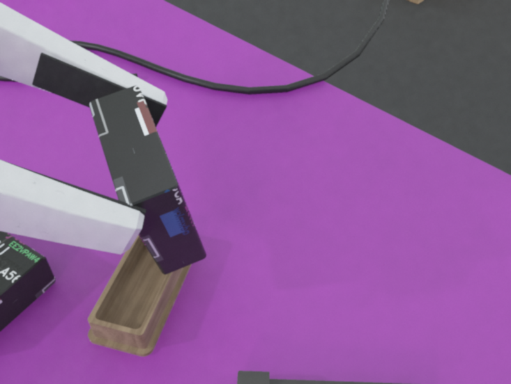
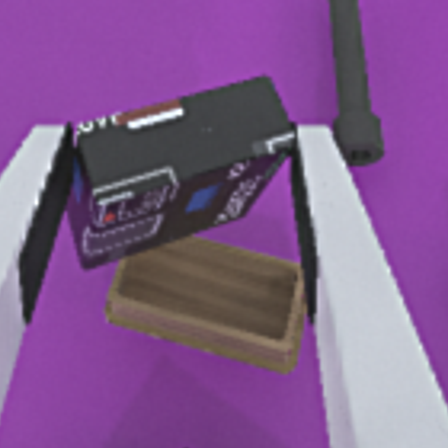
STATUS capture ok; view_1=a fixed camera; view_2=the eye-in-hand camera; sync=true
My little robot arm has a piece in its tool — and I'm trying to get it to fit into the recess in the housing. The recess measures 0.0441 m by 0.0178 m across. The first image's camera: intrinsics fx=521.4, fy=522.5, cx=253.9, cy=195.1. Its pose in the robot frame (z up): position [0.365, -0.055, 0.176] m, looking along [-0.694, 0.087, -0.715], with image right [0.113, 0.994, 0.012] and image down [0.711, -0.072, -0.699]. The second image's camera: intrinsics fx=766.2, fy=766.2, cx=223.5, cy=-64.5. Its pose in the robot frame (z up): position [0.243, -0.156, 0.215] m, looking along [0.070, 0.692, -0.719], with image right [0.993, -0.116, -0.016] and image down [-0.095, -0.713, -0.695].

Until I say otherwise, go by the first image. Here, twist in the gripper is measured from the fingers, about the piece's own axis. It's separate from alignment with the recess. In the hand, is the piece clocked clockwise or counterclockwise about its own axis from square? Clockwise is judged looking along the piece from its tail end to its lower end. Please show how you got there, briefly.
Across its lower end, its midline runs from (147, 226) to (187, 210)
Square in the fingers, that would run from (147, 219) to (188, 217)
So it's rolled about 21° counterclockwise
Answer: counterclockwise
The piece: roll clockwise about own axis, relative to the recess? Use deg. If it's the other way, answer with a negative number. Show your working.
Across its lower end, its midline runs from (147, 226) to (187, 210)
Matched to the recess, that would run from (148, 214) to (187, 222)
So it's rolled about 37° counterclockwise
Answer: -37
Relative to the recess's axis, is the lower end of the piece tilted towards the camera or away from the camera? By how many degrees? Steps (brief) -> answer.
Lower end at (167, 218)
30 mm back along its center line: (145, 173)
If it were straight, that would be at (158, 157)
The difference has a component of 11.2 px towards the camera
At about 2.04 px/mm, that's 11.2 / 2.04 = 5.5 mm
Its tail end leans asin(5.5 / 30) = 11° that way, so its lower end points away from the camera
Answer: away, 11°
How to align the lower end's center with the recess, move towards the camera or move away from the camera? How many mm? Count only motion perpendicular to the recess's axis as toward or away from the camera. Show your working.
The first image: lower end at (167, 218), recess at (141, 274)
The second image: lower end at (157, 210), recess at (207, 282)
Let g be the gap along the axis, d the offset away from the first image's camera, and s the offset to the right in the first image
s ≈ 13.5 mm
In the first image it looks 17.7 mm out along the axis: 0.6 g + 0.8 d - 0.04 s = 17.7
In the second image it looks -10.8 mm across the axis (right is positive): -0.98 d - 0.18 s = -10.8
Solving: g = 19.0 mm, d = 8.5 mm
Answer: towards, 8.5 mm
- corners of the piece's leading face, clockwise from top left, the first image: (133, 183), (171, 168), (206, 257), (164, 274)
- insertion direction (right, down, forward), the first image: [-0.01, 0.70, 0.71]
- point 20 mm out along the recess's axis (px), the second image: (205, 251)
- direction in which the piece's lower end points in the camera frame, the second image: [-0.21, 0.60, 0.77]
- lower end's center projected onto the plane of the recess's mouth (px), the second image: (163, 241)
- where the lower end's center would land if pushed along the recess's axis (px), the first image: (173, 250)
